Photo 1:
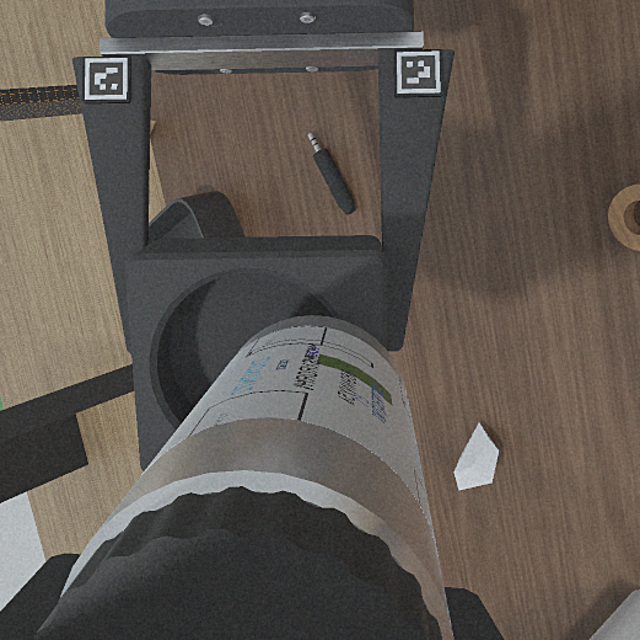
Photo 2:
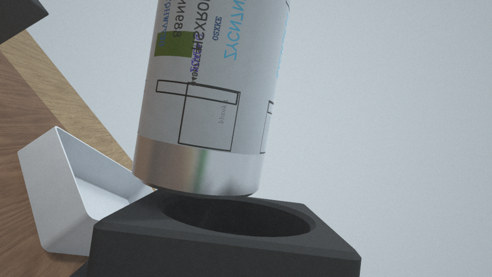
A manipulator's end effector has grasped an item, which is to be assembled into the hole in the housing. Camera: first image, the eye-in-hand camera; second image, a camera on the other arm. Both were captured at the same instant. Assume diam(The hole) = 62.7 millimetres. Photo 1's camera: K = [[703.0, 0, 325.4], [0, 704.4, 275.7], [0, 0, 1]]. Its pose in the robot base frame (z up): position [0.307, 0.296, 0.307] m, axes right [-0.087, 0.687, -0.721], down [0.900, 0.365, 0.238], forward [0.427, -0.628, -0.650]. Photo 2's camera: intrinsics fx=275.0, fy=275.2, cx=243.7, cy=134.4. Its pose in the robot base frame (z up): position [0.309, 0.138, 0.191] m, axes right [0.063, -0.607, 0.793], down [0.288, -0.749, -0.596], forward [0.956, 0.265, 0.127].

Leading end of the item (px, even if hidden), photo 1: (314,406)
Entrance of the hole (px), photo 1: (251,369)
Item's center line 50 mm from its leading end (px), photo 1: (298,469)
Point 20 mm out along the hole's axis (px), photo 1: (243,391)
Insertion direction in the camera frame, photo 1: [0.01, -0.20, 0.98]
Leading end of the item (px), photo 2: (197,181)
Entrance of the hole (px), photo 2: (237,210)
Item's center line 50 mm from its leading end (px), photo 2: (214,75)
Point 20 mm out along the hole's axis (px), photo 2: (243,164)
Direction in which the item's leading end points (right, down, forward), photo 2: [-0.17, 0.99, 0.03]
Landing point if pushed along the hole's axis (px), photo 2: (194,200)
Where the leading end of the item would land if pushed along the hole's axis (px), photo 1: (315,395)
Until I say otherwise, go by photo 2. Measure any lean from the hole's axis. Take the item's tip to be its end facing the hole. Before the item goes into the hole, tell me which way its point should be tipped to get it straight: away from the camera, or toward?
Toward
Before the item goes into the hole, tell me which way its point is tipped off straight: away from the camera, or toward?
Away
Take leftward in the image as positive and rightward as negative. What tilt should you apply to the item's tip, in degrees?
-2°
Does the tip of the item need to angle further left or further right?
Further right
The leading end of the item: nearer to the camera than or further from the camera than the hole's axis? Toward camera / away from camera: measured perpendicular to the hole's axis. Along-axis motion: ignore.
Further
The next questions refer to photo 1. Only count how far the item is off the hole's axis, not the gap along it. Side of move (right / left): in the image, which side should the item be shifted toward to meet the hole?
Left
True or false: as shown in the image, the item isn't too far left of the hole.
True
